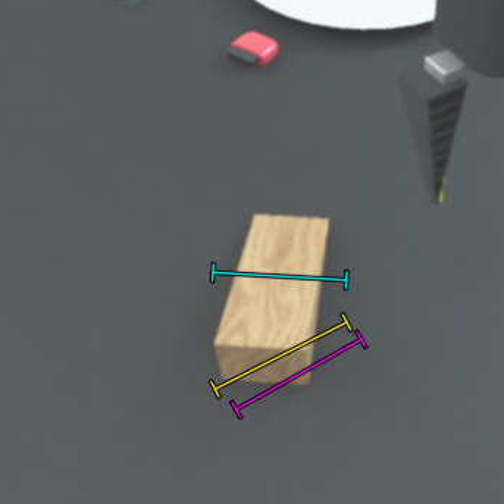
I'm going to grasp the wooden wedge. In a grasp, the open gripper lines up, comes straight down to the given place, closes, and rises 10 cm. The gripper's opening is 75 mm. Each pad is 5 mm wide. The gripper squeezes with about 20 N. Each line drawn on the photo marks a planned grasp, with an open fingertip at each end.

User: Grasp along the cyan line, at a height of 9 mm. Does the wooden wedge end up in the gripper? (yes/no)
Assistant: yes
